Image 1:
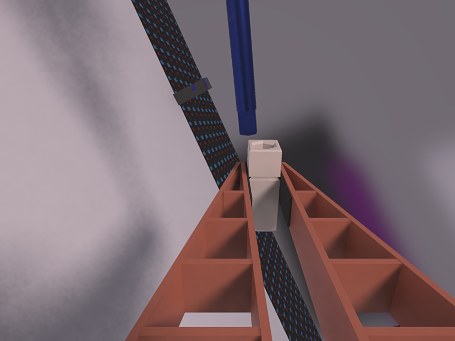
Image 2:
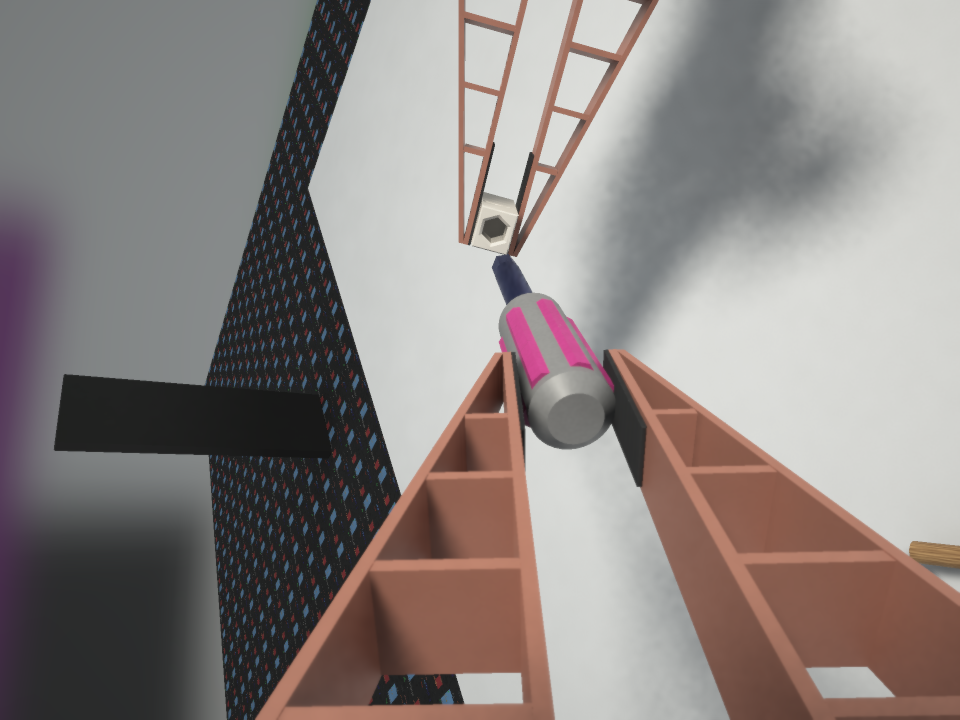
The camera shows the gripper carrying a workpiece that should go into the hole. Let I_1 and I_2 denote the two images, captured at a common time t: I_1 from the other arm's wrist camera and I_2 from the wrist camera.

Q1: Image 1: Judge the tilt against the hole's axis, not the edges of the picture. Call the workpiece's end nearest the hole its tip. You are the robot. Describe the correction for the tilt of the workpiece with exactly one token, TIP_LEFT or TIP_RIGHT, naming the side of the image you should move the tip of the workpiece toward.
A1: TIP_LEFT
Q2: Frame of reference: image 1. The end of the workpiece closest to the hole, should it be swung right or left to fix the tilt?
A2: It should be swung left.
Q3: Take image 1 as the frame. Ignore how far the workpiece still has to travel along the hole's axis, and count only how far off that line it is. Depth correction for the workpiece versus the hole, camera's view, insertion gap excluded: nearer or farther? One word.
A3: nearer
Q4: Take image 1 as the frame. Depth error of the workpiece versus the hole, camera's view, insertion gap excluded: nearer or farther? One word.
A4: farther
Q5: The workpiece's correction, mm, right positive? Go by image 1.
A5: 6.4 mm
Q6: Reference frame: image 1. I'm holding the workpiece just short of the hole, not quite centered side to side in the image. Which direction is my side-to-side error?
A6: Leftward.
